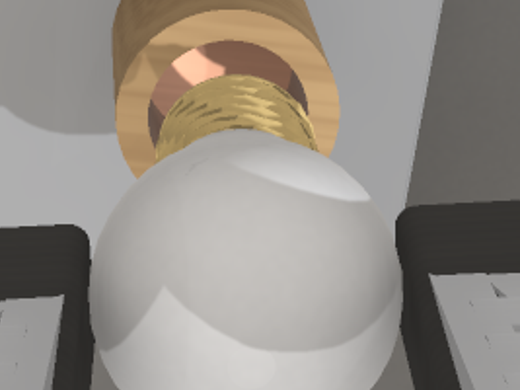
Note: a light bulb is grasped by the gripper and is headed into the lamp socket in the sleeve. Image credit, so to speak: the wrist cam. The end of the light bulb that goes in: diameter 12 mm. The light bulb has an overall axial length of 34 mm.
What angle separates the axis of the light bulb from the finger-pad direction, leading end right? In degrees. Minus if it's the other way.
0
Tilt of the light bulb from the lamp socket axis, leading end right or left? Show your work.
Leading end at [235, 145]
30 mm back along its center line: [249, 332]
If it were straight, that would be at [274, 330]
The difference has a component of 25.0 px left
At about 16.82 px/mm, that's 25.0 / 16.82 = 1.5 mm
Its rear end leans asin(1.5 / 30) = 3° that way, so its leading end points right
Answer: Right
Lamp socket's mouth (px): [228, 116]
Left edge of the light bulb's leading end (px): [159, 160]
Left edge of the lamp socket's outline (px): [149, 133]
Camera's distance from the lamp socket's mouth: 14.6 cm
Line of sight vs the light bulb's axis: 22°
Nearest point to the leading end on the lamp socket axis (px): [234, 145]
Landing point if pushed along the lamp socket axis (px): [229, 116]
